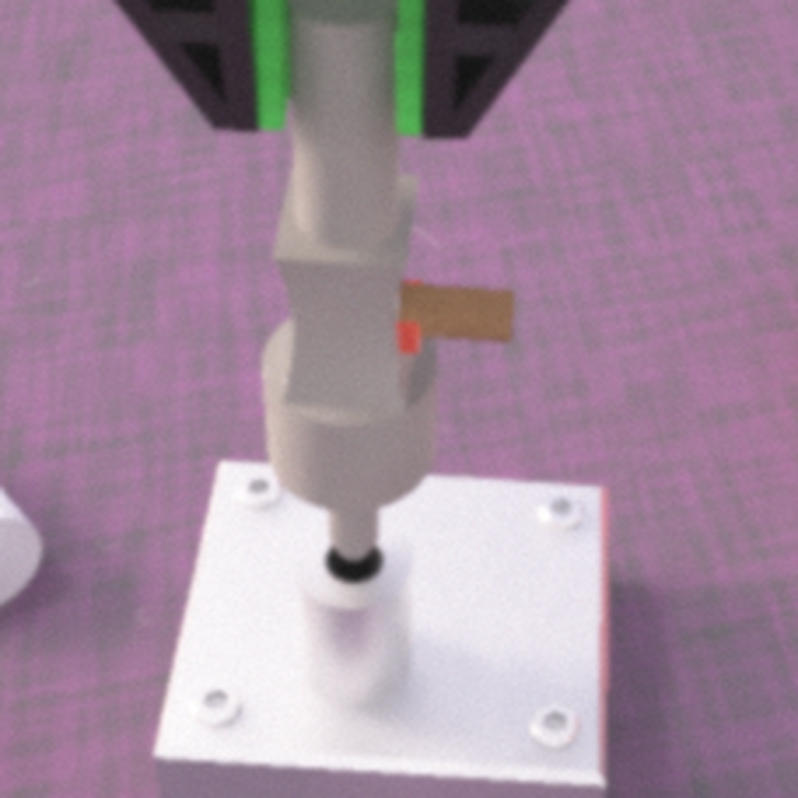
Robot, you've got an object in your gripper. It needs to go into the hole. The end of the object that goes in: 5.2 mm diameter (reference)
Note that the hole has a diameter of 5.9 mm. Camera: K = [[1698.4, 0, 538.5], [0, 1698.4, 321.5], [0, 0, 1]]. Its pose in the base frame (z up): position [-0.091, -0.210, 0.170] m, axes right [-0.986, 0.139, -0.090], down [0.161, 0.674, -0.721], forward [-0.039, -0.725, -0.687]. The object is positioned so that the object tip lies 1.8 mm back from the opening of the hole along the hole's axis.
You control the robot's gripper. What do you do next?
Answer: It's lined up and straight, so slide it straight in.

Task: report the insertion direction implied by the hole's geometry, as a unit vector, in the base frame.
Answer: [0.15, -0.03, -0.99]

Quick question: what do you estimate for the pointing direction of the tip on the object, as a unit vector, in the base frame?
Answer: [0.15, -0.03, -0.99]

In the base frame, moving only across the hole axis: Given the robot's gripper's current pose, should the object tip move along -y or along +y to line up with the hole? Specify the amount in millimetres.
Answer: 0 mm

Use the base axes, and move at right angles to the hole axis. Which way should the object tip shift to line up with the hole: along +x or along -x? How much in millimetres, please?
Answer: 0 mm

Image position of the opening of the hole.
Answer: [354, 559]

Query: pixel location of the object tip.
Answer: [354, 546]

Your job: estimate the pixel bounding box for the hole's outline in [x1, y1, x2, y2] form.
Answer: [324, 536, 383, 583]

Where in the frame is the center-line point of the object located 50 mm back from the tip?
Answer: [346, 149]

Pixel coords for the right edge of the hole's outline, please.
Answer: [383, 558]

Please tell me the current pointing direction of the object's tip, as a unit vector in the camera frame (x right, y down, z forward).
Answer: [-0.06, 0.72, 0.69]

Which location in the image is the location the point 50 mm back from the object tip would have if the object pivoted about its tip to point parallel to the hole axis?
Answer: [347, 149]

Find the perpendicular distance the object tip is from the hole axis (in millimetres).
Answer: 0 mm
